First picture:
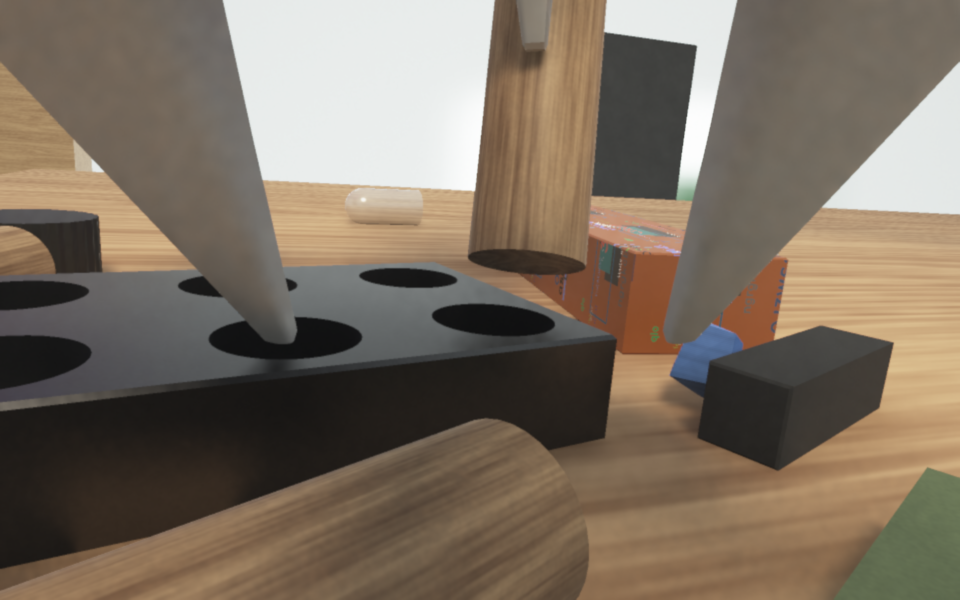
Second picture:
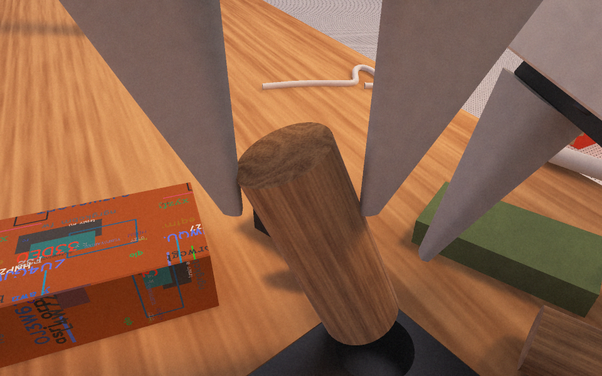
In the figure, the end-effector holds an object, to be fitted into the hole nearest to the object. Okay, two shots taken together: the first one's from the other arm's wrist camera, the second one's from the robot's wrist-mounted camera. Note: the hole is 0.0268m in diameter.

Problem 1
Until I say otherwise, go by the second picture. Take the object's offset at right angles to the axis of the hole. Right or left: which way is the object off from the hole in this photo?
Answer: It's off to the left.

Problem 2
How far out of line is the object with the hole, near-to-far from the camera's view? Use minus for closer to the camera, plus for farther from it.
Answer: +4 mm

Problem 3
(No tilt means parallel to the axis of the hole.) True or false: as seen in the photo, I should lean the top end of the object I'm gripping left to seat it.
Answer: False

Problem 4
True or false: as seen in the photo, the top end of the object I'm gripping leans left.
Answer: True

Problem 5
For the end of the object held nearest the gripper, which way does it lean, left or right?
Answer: left

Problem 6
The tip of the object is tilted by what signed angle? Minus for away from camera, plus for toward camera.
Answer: -7°

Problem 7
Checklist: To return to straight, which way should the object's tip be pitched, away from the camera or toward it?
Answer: The tip should be pitched 7° toward the camera.
